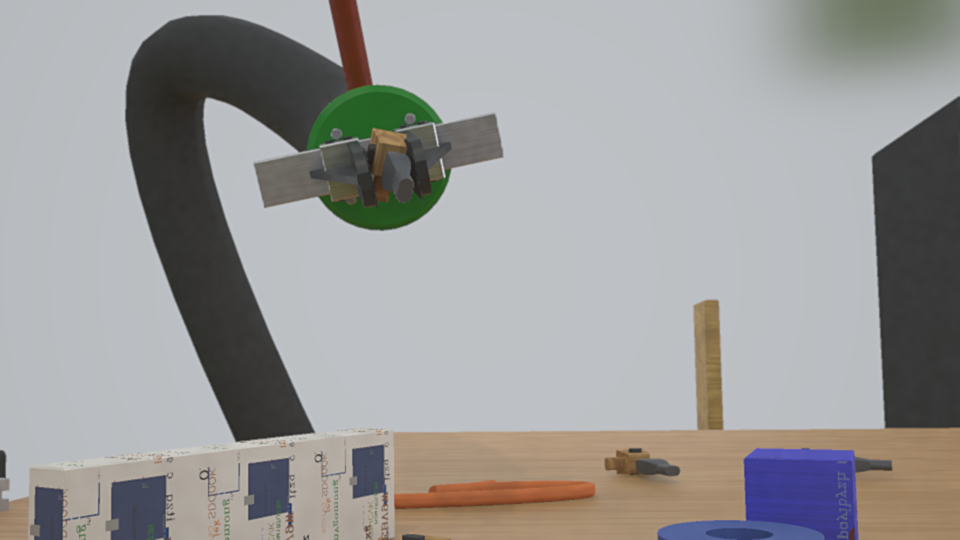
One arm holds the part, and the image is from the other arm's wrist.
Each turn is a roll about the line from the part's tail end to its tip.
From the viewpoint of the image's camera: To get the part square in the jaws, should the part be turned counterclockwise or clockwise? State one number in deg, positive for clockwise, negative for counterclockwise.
-23

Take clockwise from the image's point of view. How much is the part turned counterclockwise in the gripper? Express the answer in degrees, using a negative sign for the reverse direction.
-23

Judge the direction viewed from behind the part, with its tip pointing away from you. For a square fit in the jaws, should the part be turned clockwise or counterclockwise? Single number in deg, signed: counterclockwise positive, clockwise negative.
-23

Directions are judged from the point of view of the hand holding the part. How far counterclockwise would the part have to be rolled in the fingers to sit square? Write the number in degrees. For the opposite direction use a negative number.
-23
